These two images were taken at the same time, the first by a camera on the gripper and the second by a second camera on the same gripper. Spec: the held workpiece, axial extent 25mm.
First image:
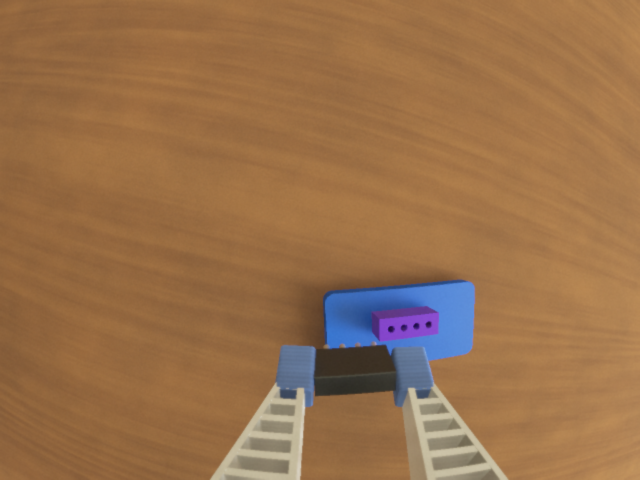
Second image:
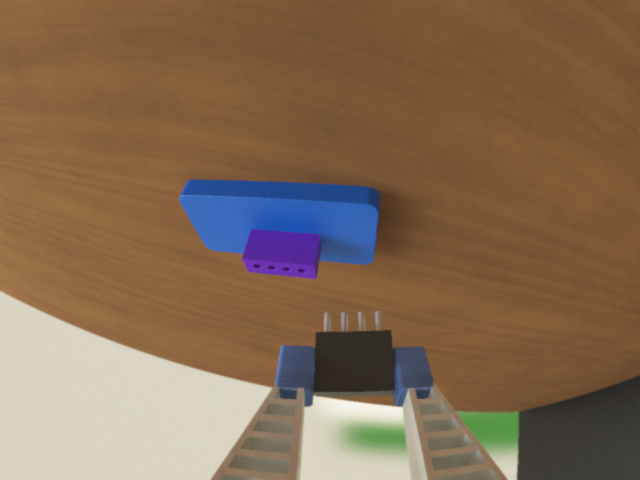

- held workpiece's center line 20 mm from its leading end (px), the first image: (354, 375)
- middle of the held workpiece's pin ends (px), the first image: (349, 345)
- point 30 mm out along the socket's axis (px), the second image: (259, 356)
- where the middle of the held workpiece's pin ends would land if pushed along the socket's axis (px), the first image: (343, 334)
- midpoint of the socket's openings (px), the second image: (279, 269)
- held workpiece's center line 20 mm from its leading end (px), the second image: (354, 377)
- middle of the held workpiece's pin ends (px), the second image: (353, 313)
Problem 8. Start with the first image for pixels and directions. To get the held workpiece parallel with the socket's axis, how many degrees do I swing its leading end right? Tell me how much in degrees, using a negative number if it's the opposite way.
-6.7
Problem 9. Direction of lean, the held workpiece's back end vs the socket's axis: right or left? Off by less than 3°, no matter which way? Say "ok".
left
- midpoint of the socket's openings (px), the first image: (410, 327)
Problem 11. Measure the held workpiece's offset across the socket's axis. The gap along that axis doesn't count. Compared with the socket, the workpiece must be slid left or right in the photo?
Right
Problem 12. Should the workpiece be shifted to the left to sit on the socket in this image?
No
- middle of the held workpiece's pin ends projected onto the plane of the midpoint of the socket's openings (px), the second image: (357, 276)
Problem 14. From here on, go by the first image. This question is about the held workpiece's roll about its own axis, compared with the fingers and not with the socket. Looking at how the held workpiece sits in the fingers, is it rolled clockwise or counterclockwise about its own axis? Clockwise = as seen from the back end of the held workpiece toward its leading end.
counterclockwise
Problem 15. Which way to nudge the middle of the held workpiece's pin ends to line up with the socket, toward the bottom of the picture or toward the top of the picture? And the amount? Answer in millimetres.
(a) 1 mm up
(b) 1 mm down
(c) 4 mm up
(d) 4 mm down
a
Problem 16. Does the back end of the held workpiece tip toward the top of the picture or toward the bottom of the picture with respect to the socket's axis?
down
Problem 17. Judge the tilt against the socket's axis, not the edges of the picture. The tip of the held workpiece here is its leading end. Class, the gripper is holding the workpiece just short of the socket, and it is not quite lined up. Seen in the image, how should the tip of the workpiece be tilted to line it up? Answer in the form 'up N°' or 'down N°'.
down 5.2°
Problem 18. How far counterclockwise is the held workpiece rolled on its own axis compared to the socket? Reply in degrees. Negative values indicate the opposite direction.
1.2
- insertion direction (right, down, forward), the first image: [-0.09, -0.03, 1.00]
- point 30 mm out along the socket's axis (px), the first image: (444, 353)
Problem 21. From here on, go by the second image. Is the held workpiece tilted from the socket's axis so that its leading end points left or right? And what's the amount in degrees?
left, 6.0°
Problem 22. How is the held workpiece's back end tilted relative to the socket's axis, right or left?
right
